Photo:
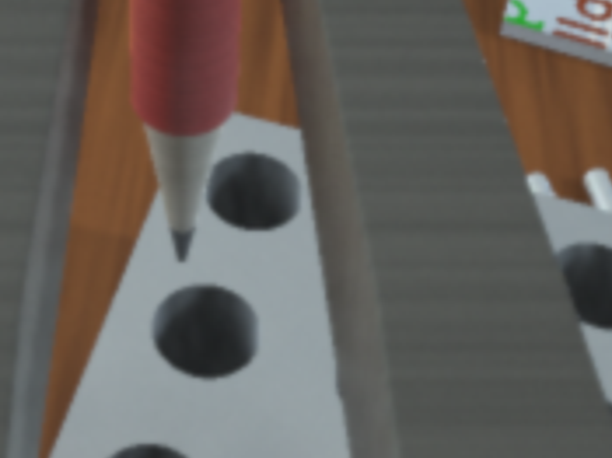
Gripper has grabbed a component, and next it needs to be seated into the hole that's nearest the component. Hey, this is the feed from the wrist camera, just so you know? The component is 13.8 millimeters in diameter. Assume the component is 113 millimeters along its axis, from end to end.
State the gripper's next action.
Swing the component's top 3° right and 3° to the far side, pivoting on its bottom. Move the component 4.4 mm right and 2.6 mm to the far side. Then push it straight in.

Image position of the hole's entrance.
[206, 330]

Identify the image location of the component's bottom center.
[181, 257]

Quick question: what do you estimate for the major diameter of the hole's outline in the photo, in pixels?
110

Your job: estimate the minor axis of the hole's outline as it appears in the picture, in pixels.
94

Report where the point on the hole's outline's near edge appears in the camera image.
[202, 378]

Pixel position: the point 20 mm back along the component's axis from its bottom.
[183, 159]

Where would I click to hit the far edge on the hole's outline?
[210, 284]

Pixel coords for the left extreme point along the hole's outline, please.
[151, 324]

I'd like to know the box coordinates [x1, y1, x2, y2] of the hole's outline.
[151, 284, 260, 378]

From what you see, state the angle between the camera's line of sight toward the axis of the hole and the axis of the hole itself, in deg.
38

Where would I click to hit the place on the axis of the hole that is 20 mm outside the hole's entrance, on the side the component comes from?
[215, 234]

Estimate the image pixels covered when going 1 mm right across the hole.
6.9

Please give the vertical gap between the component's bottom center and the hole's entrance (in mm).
17.6

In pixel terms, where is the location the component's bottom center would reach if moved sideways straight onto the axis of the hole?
[214, 246]

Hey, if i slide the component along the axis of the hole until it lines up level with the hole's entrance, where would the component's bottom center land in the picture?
[174, 342]
